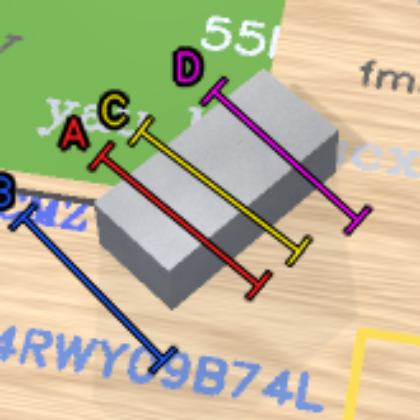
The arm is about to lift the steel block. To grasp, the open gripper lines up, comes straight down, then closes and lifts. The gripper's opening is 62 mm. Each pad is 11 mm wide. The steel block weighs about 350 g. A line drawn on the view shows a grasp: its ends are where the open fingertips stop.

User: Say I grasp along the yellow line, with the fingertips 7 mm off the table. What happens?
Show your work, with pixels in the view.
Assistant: Open fingertips: (140, 131) and (298, 251)
Way in: clear.
The fingers overlap it by 16 mm from their tips.
Width at the pads: 30 mm
Once gripped, the pads press on it head-on.
Weight: about 350 g
Center of mass: (218, 187), 1 mm horizontally from the middle of where it's gripped
The pads can hold that.
Answer: It's held firmly, and lifts cleanly.
